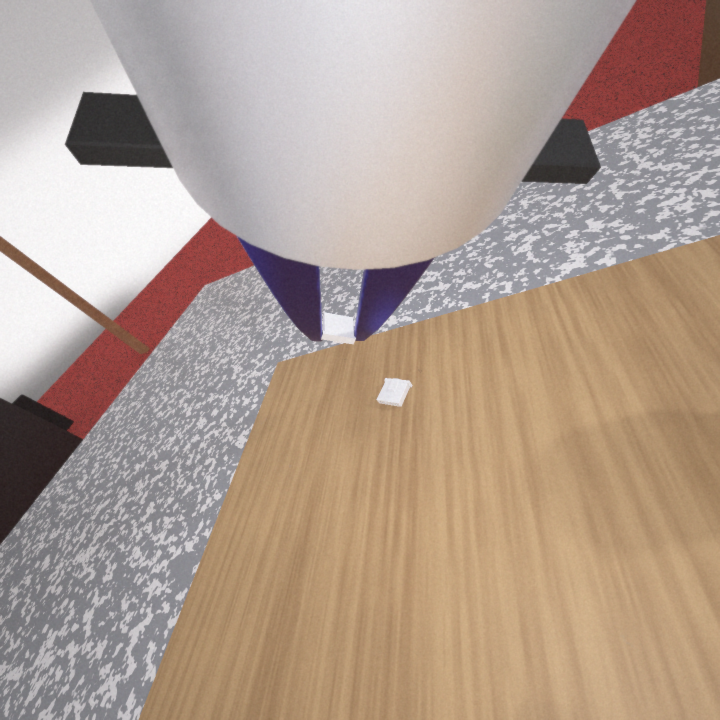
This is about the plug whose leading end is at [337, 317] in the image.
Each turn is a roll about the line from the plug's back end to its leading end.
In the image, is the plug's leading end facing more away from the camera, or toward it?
Away
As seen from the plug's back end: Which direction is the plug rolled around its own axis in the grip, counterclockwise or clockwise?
Clockwise
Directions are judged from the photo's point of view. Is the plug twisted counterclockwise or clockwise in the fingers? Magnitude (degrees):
Clockwise, 14.0 deg
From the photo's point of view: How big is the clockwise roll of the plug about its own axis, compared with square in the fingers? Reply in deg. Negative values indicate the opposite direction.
14.0
